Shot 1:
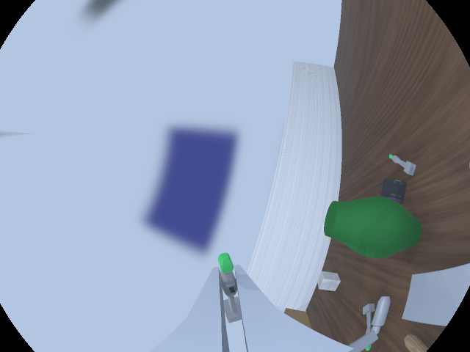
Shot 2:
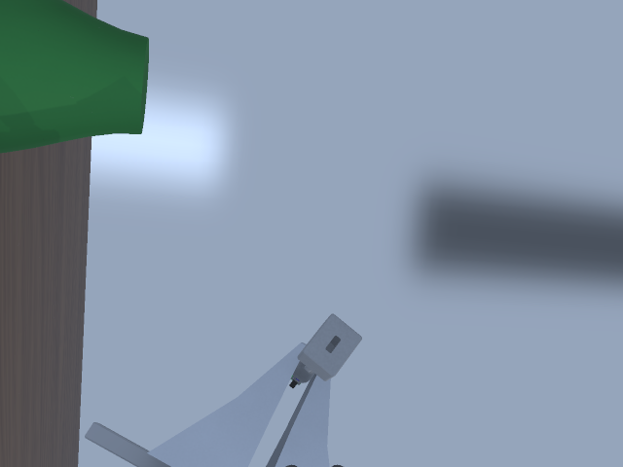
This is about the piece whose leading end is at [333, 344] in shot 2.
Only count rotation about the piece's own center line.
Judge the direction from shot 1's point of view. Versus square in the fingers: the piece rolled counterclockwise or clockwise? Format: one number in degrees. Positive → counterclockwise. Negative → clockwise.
11

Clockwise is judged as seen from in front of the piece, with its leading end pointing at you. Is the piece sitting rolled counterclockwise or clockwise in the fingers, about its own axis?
clockwise

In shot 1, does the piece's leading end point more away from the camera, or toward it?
away
